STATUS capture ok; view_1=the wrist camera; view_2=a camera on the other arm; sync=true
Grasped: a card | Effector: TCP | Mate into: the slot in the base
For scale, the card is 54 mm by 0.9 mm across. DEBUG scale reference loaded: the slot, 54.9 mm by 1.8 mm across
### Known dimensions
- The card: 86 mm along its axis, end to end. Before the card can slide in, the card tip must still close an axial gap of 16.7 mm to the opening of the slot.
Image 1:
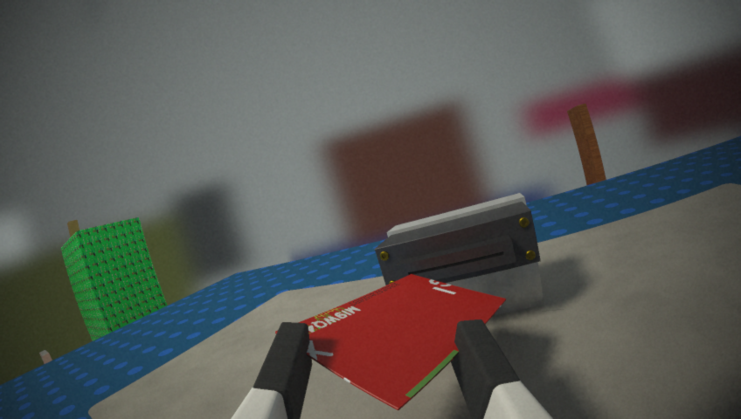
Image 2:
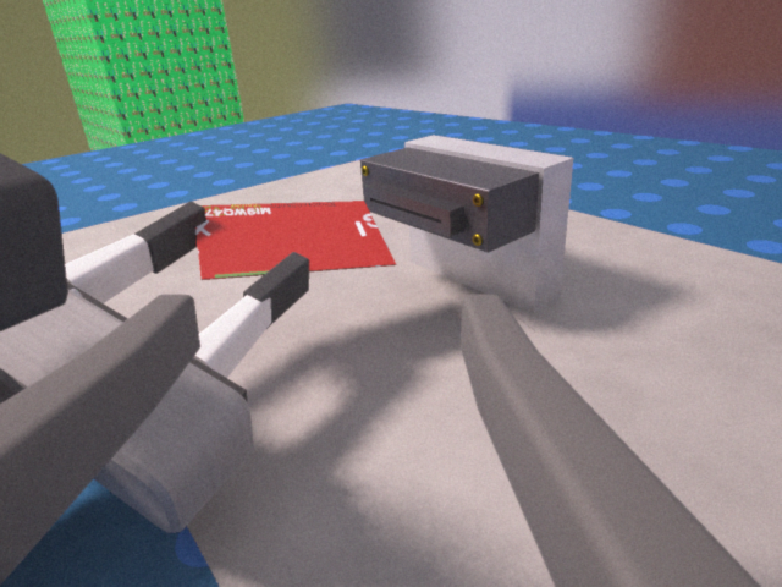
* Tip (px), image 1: (455, 286)
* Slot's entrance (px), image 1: (455, 264)
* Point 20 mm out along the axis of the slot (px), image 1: (451, 277)
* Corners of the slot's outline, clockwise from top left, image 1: (408, 272), (502, 251), (503, 254), (409, 275)
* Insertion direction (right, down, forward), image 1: [0.36, -0.17, 0.92]
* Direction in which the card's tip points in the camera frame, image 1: [0.67, -0.10, 0.74]
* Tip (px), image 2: (379, 230)
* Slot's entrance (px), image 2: (403, 209)
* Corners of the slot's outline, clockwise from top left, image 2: (370, 197), (440, 219), (440, 223), (370, 201)
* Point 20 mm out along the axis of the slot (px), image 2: (372, 220)
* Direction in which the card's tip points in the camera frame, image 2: [0.93, -0.09, 0.35]
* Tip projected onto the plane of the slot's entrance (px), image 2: (404, 221)
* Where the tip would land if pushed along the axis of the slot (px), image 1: (458, 274)
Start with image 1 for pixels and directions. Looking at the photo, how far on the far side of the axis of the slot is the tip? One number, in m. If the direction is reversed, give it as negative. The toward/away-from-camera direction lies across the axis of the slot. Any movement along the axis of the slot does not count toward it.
+0.0057
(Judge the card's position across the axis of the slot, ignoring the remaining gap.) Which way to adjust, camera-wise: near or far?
Near.
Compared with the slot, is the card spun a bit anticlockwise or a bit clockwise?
clockwise
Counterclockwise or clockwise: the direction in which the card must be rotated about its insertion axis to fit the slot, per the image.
counterclockwise
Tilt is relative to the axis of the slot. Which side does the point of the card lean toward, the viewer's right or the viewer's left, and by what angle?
The viewer's right, 21°
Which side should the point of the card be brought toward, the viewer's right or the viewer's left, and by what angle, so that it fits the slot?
The viewer's left, 21°
